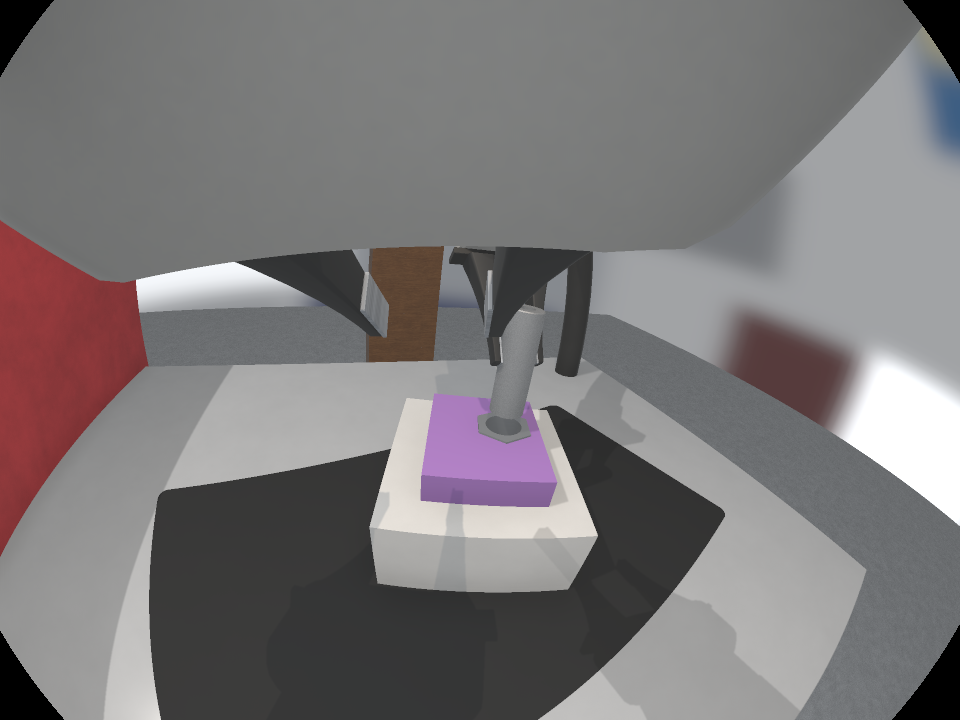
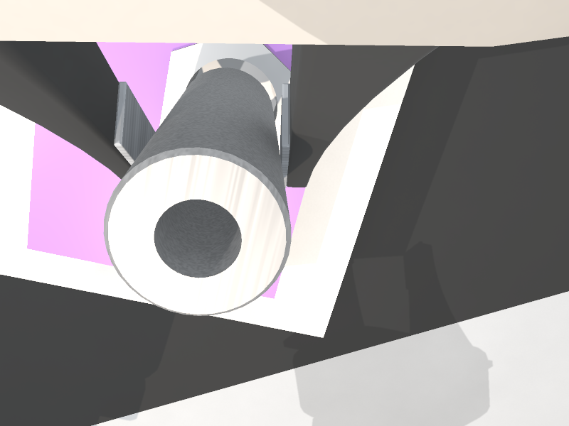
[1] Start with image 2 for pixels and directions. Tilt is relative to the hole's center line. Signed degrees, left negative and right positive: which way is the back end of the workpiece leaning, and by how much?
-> +2°
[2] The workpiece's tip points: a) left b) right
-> a
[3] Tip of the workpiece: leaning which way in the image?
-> Left
